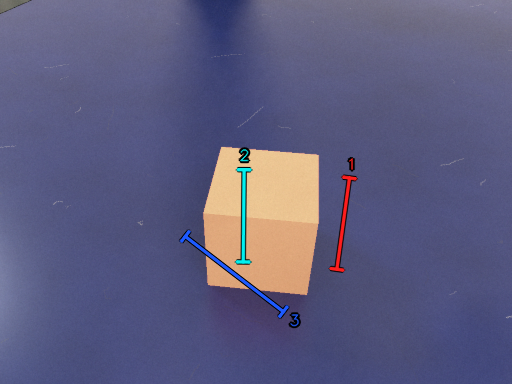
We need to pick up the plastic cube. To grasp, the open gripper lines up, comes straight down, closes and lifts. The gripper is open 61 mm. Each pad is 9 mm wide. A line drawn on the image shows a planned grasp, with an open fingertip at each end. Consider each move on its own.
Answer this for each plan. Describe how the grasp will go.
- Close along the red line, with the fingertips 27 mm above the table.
The fingers miss it, and close on air.
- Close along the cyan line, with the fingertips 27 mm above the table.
It's held firmly, and lifts cleanly.
